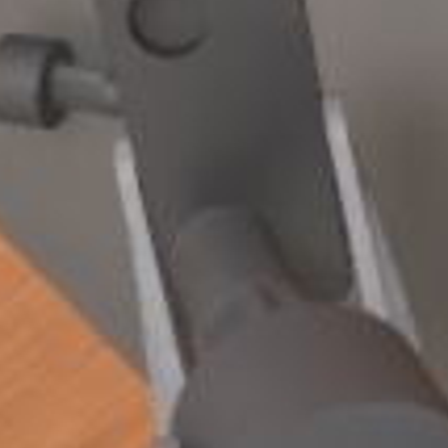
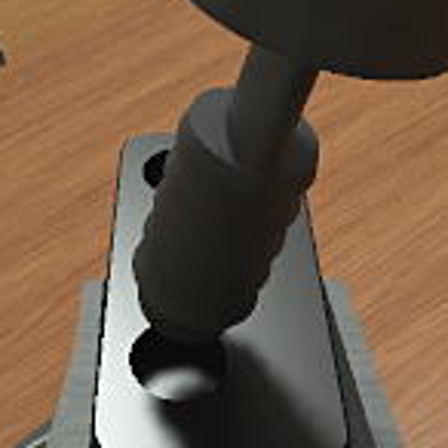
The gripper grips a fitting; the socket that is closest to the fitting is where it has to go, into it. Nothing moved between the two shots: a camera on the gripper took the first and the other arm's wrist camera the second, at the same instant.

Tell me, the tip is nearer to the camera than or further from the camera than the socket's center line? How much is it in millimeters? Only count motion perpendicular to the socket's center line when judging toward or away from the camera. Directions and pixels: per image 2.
further, 4.4 mm

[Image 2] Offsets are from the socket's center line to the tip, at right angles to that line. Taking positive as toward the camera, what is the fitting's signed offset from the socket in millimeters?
-4.4 mm
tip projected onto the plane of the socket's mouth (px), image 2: (182, 336)
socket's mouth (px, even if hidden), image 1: (218, 243)
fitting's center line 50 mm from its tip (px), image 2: (286, 49)
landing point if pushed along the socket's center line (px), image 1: (217, 223)
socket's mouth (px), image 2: (177, 358)
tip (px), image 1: (215, 239)
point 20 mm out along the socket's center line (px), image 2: (179, 263)
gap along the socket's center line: 6.9 mm

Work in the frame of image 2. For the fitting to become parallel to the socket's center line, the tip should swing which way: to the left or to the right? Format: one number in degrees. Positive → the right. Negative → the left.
15
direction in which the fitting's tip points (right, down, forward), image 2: [-0.25, 0.82, 0.51]
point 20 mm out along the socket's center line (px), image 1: (212, 293)
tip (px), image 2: (183, 305)
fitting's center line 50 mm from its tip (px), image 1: (283, 384)

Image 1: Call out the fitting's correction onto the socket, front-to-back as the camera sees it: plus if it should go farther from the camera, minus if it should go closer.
+4.4 mm

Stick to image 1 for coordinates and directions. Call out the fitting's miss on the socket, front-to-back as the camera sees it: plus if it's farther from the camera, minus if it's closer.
-4.4 mm
